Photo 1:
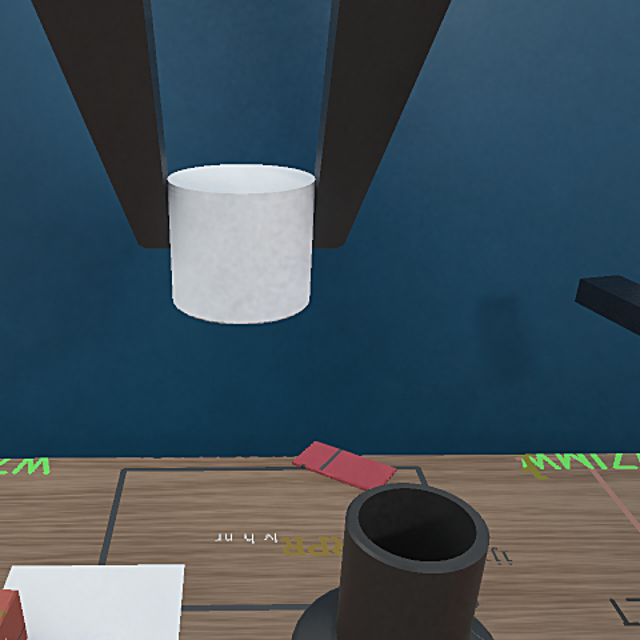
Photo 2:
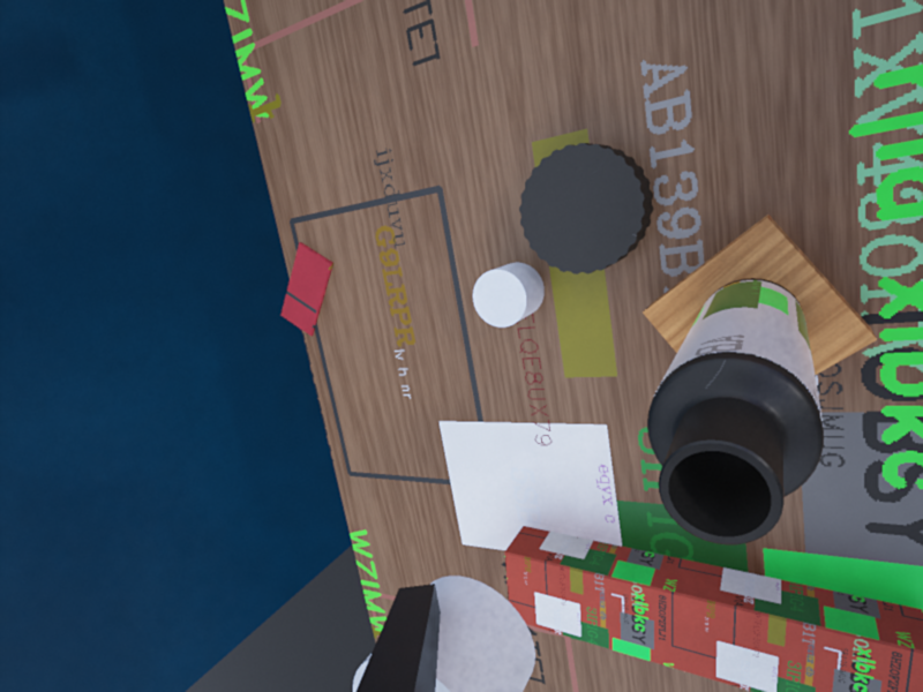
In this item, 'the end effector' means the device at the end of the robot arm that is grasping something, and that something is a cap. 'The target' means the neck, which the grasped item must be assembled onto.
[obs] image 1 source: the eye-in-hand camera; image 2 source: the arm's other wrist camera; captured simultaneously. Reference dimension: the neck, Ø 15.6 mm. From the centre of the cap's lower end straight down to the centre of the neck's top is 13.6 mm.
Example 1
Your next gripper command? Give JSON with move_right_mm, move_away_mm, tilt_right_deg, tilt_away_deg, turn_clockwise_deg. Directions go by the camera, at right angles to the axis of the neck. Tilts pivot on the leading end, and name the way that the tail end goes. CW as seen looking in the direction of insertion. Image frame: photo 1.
{"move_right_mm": 23.4, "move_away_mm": -31.2, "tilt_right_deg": 0, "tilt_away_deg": 0, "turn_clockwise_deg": 0}

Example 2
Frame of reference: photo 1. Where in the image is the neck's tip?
(416, 522)

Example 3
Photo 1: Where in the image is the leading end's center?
(241, 299)

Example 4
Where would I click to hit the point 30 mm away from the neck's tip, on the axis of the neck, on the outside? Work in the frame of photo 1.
(455, 258)

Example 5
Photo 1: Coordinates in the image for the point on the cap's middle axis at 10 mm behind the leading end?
(241, 230)

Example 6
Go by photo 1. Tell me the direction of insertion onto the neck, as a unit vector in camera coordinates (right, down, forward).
[0.00, 0.88, 0.47]

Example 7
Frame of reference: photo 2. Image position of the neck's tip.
(717, 494)

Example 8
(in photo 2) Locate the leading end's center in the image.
(475, 632)

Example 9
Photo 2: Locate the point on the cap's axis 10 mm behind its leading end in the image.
(442, 682)

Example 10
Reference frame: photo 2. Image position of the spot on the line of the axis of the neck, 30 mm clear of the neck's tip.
(687, 653)

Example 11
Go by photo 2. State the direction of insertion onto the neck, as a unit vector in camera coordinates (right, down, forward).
[0.47, -0.26, 0.84]

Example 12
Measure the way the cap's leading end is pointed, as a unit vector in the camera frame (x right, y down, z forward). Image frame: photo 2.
[0.47, -0.26, 0.84]

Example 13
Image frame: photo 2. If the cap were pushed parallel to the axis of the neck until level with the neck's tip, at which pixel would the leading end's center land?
(510, 578)

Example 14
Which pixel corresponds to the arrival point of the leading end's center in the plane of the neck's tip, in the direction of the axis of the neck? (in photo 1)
(241, 382)

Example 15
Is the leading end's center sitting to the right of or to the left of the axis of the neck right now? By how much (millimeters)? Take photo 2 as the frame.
21.4 mm left

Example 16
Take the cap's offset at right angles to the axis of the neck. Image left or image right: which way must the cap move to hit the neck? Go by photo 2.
Image right
